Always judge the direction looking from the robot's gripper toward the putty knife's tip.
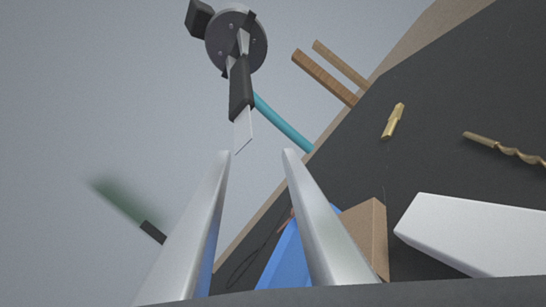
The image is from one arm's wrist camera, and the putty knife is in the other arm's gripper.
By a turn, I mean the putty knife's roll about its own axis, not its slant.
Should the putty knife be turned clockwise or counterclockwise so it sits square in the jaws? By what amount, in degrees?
Clockwise, 10 degrees
